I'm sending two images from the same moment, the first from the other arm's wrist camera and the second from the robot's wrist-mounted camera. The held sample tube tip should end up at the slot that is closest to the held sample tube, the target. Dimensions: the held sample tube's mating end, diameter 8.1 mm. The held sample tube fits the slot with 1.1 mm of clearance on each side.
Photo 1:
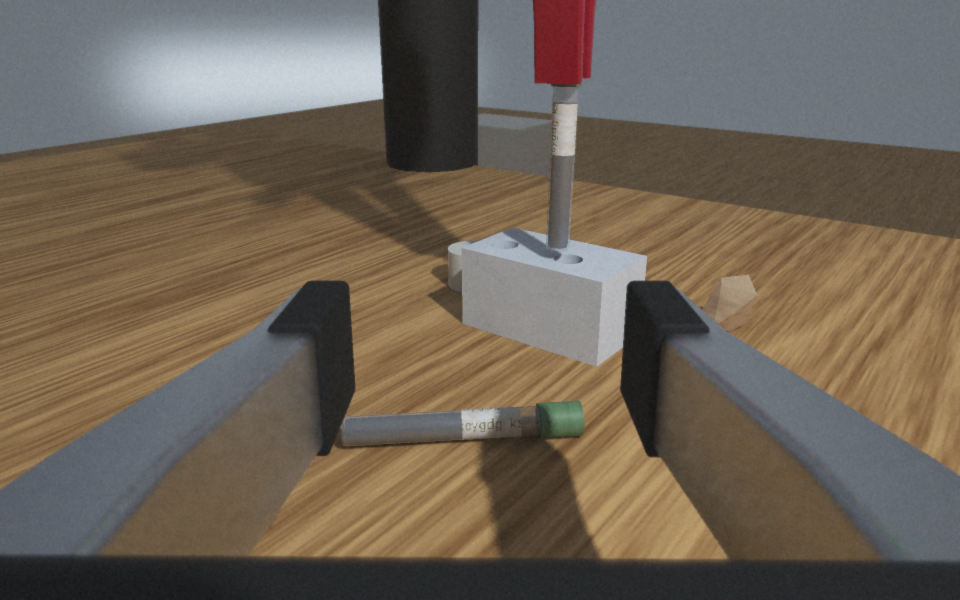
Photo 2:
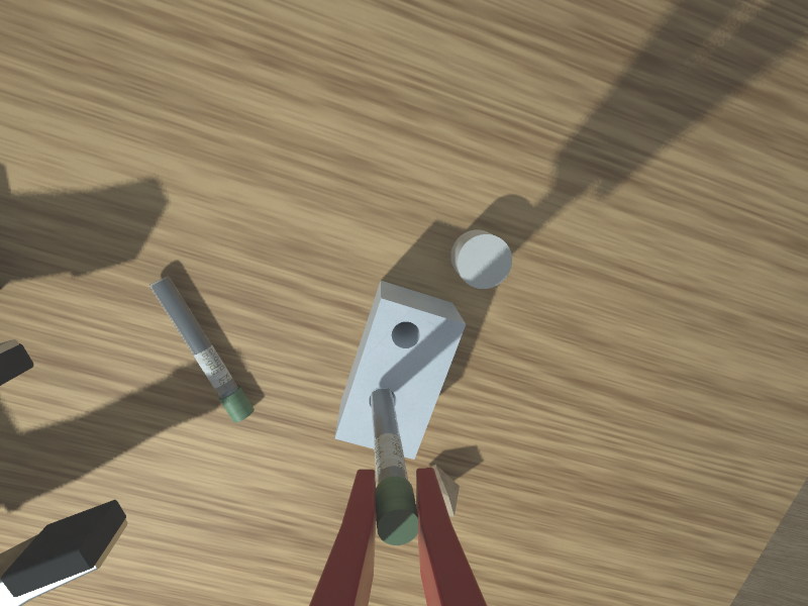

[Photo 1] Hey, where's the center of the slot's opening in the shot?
[568, 259]
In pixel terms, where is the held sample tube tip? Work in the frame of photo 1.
[557, 248]
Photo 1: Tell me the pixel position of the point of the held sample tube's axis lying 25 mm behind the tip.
[561, 175]
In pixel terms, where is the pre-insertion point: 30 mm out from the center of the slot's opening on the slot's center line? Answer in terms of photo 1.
[572, 172]
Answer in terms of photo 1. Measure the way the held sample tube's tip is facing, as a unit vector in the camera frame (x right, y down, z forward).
[-0.01, 0.94, 0.34]
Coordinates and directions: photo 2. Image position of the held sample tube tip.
[381, 395]
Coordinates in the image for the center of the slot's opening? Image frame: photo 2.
[382, 400]
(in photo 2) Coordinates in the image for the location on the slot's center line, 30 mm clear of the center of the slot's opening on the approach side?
[383, 445]
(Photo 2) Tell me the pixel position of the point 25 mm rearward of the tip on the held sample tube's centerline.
[386, 432]
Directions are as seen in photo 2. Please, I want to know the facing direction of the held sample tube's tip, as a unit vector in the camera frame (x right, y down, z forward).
[-0.11, -0.26, 0.96]
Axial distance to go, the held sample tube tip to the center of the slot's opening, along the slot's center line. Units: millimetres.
3.6 mm
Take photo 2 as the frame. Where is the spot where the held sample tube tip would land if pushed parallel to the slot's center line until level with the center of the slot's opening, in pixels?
[381, 391]
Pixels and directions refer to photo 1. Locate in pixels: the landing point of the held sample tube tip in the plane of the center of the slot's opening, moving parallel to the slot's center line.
[557, 258]
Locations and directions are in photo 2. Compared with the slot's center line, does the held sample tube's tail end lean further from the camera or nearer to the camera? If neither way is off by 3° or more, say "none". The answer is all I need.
none
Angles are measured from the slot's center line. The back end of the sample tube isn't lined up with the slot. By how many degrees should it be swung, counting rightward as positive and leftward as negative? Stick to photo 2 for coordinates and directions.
-2.8°
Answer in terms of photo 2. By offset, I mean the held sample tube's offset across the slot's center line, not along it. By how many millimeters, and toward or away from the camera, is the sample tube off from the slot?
3.9 mm toward the camera.
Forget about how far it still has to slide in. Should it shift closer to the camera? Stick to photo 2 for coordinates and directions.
No
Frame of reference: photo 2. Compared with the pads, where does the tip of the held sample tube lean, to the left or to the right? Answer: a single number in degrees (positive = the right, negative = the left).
-4.6
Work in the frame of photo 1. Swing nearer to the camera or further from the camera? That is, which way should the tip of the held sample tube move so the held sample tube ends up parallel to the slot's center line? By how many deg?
2.7° further
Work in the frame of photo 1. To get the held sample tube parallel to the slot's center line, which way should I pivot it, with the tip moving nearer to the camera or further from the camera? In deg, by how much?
2.7° further
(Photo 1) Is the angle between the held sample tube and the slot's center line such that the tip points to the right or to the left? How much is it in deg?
0.8° left
